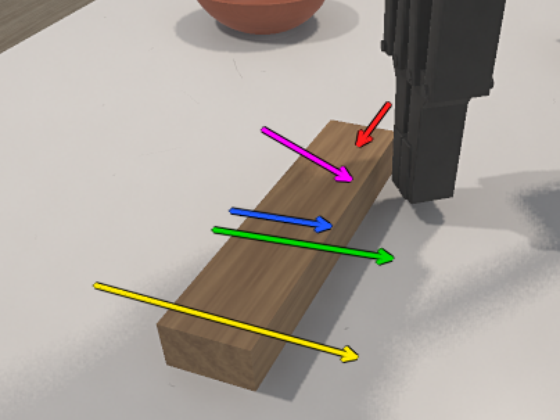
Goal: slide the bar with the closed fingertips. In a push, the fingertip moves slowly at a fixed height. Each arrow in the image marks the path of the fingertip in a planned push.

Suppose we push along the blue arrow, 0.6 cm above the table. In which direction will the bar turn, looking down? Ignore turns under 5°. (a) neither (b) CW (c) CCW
b
